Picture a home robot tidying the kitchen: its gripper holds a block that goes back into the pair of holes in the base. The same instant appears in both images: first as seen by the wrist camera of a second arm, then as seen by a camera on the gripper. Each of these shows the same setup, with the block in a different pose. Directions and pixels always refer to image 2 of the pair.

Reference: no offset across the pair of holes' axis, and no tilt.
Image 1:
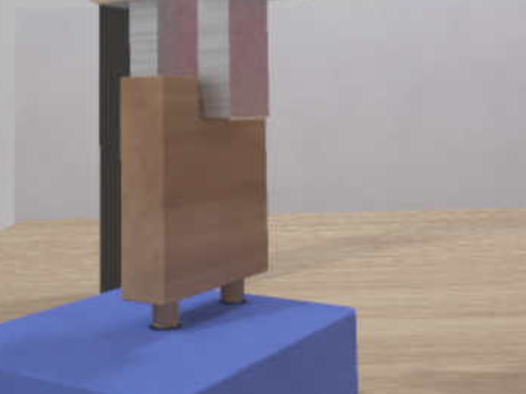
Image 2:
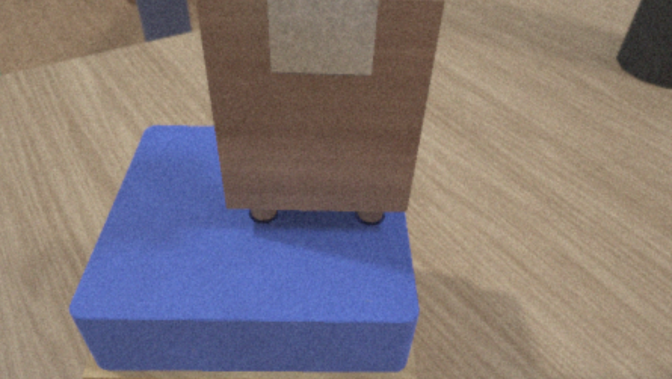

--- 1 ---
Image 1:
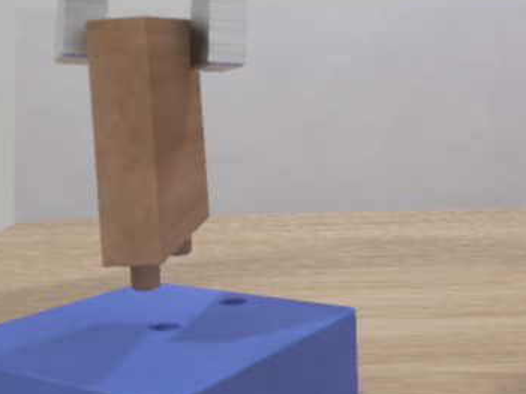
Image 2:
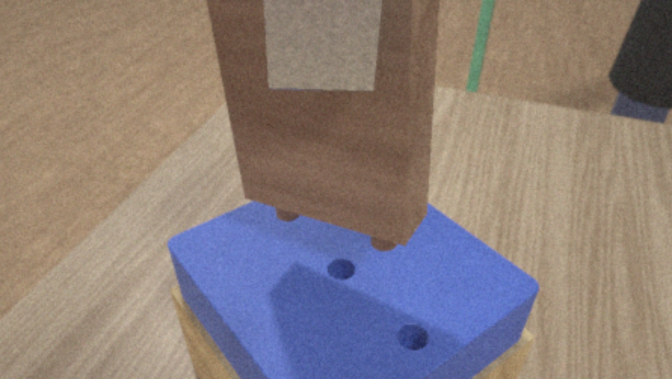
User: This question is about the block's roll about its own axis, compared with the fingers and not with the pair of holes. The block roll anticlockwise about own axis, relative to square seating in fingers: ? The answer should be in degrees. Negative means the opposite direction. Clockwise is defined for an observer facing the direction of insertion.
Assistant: -29
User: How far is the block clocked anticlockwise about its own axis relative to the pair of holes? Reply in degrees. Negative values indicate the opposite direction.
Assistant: 23
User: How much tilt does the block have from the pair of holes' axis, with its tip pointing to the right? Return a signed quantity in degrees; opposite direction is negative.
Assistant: 4
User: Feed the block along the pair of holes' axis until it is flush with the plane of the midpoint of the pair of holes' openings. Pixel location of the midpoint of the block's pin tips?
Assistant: (334, 267)
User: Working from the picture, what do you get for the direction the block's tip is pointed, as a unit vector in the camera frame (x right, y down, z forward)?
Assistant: [0.05, 0.80, 0.60]

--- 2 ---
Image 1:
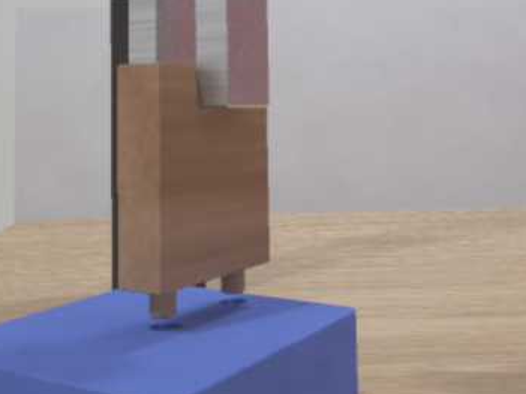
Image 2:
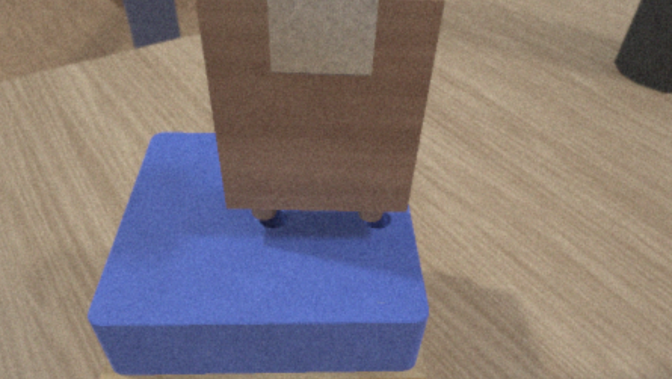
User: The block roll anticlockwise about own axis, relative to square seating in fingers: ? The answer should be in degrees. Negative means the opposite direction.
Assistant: 0
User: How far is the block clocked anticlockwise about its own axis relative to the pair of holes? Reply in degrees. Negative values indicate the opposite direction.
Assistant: -1
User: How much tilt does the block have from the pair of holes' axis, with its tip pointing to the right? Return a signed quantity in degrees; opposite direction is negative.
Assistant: 0
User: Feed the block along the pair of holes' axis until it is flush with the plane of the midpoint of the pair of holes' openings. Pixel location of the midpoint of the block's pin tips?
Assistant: (317, 222)
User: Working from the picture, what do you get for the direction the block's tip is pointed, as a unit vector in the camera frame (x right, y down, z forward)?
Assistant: [-0.04, 0.71, 0.70]

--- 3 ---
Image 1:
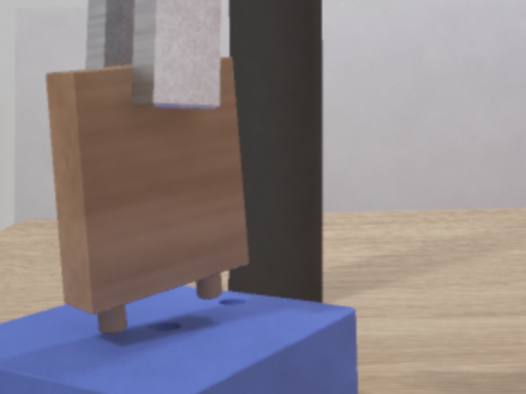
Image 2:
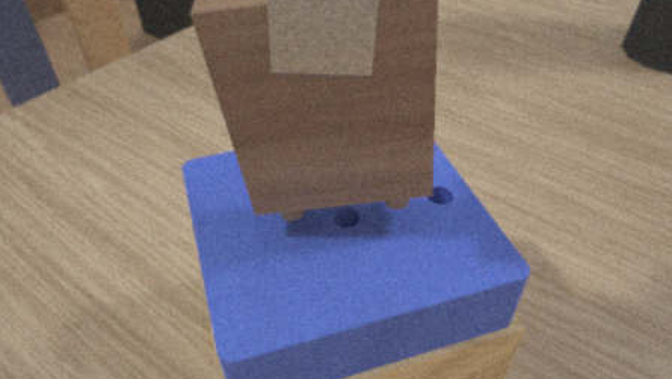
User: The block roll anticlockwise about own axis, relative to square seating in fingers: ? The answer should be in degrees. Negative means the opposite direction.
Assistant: 2
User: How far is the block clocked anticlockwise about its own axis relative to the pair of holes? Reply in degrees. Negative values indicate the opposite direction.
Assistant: -16
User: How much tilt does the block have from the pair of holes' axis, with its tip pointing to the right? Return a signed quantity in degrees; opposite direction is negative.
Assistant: 6
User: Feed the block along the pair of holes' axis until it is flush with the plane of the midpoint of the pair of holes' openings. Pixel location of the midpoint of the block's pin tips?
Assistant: (344, 216)
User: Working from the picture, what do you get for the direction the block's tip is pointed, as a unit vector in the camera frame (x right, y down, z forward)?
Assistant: [0.11, 0.68, 0.72]
